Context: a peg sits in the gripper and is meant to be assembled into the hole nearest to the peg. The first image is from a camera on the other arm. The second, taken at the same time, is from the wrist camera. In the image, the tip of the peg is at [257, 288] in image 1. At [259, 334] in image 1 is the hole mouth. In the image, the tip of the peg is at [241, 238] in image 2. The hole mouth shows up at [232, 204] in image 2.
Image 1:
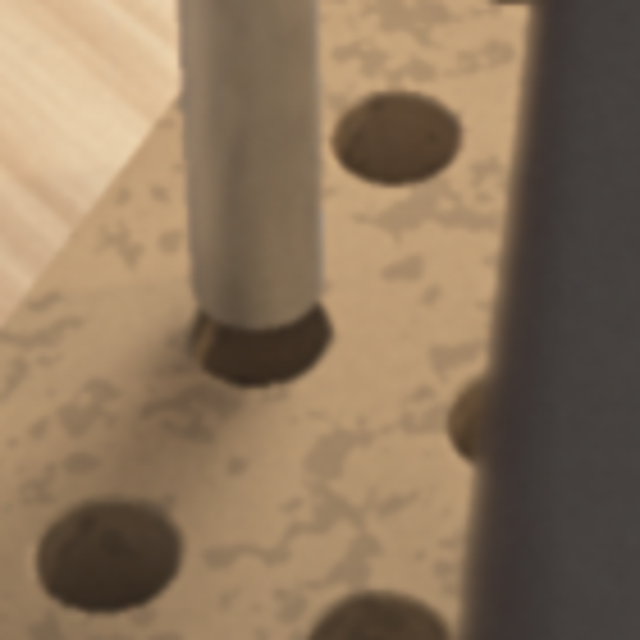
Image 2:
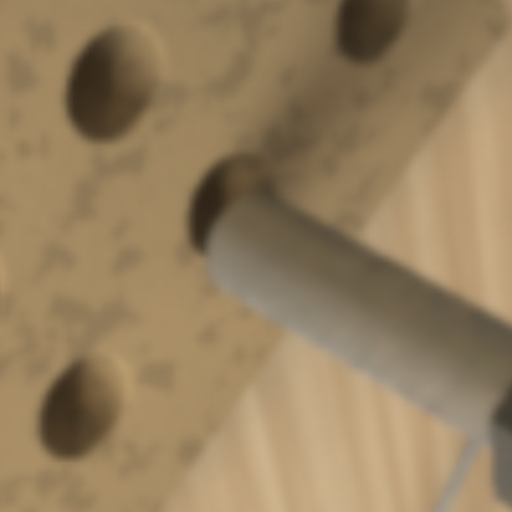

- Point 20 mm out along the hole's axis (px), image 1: [246, 118]
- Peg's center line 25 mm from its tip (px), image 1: [248, 10]
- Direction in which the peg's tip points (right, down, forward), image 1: [-0.03, 0.76, 0.65]
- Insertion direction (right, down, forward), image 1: [-0.01, 0.75, 0.66]
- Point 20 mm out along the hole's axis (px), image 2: [400, 295]
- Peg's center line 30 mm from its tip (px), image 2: [502, 387]
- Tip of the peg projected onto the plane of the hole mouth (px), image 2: [224, 228]
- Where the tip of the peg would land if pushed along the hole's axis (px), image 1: [259, 310]

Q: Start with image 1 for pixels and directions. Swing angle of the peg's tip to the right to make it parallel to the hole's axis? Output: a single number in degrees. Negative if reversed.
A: 1

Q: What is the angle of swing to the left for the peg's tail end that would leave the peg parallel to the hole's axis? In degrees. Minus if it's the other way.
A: 1

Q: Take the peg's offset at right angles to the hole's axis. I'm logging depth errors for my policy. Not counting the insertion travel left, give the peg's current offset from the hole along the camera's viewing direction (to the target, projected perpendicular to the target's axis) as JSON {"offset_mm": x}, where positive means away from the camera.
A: {"offset_mm": 2}

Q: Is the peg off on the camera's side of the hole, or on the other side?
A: the other side
